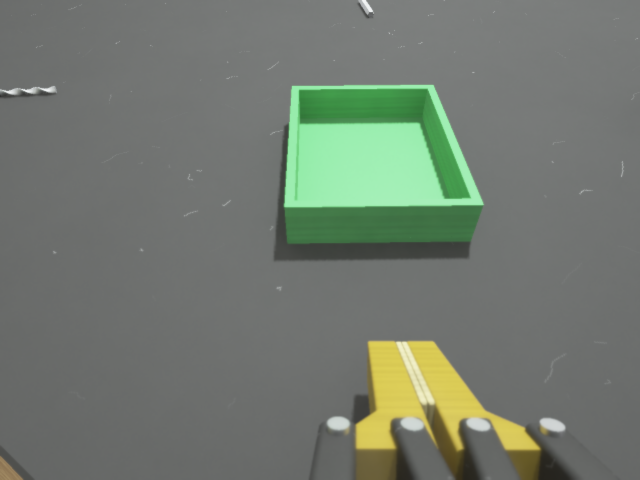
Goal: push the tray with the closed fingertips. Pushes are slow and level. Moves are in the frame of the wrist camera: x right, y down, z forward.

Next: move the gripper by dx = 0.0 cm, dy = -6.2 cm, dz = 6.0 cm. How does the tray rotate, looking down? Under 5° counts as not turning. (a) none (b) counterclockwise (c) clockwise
a
